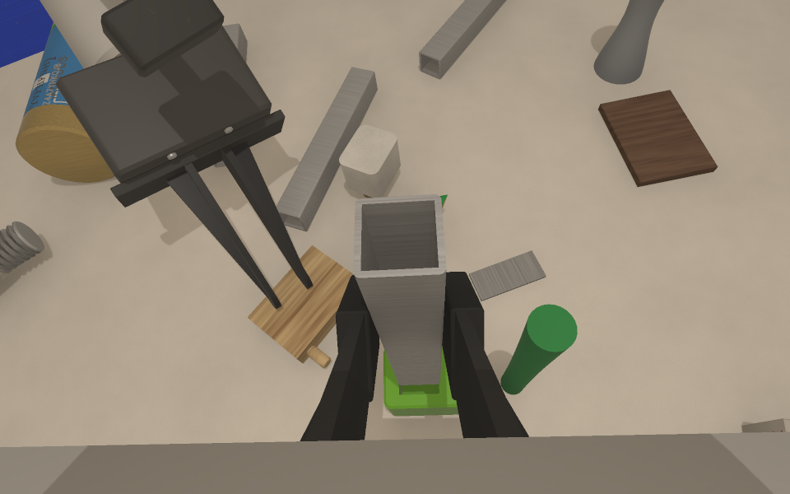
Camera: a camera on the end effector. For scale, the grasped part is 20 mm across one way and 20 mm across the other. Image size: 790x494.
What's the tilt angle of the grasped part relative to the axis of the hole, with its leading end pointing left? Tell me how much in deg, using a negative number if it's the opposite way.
1
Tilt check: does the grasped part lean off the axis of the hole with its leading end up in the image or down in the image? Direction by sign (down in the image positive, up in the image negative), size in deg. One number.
0
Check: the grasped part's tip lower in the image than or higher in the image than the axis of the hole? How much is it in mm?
1.6 mm higher
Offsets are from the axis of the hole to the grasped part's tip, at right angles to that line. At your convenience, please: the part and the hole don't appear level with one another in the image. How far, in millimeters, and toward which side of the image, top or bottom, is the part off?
Toward the top, 1.6 mm
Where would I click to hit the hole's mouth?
(418, 373)
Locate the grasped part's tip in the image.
(418, 363)
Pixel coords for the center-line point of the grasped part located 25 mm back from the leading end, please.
(416, 351)
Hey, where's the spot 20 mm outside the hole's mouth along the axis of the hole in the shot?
(416, 365)
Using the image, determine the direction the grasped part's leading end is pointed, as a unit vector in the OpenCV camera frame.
[0.08, 0.45, 0.89]
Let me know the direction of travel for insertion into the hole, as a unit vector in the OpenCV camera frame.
[0.10, 0.45, 0.89]
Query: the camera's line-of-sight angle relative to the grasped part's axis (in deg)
12
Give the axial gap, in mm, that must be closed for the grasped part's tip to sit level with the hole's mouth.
Can't tell exactly from nearly end-on: probably 14 to 39 mm. A look from the side would settle it.
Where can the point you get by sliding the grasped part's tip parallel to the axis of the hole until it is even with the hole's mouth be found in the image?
(420, 370)
